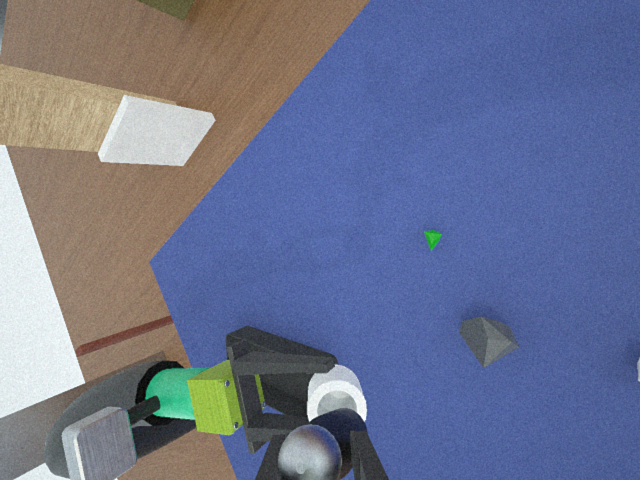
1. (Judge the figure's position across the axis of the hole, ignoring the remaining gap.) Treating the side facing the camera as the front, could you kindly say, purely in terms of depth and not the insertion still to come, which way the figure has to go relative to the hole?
Toward the back
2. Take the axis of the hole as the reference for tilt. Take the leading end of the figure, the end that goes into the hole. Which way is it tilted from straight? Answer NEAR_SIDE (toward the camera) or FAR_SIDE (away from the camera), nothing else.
FAR_SIDE
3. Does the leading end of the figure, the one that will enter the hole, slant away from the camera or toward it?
away
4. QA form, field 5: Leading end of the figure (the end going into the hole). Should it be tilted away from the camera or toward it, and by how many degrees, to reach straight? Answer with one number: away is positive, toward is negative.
-24°
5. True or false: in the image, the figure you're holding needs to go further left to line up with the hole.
True
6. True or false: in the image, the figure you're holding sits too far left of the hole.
False
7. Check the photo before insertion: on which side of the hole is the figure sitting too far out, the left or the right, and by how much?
The right, 2.6 mm
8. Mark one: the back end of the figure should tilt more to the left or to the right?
right
